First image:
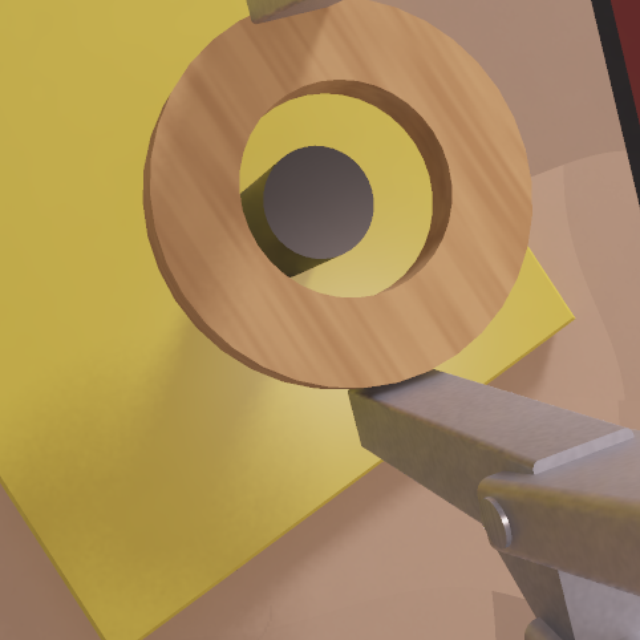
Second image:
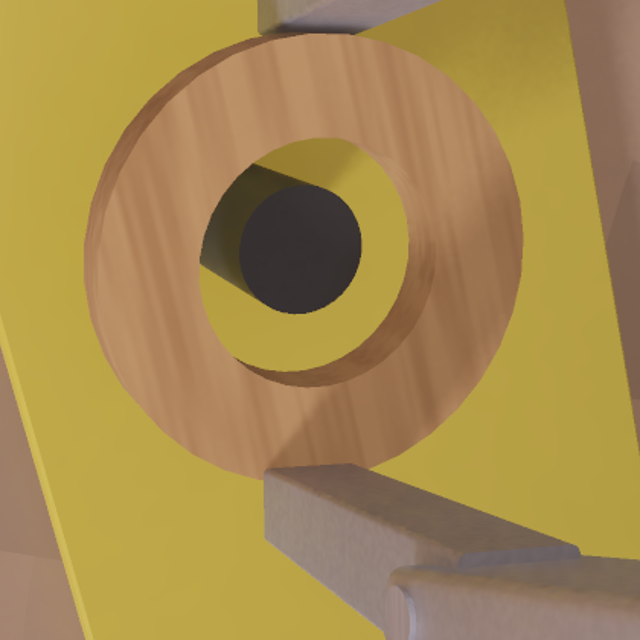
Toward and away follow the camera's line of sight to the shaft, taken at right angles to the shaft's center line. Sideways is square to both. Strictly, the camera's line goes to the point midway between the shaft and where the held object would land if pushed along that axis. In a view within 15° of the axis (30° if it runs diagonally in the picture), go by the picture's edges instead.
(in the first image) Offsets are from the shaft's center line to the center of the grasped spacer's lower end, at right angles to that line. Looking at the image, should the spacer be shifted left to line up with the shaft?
Yes
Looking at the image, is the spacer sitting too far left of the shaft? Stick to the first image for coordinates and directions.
No
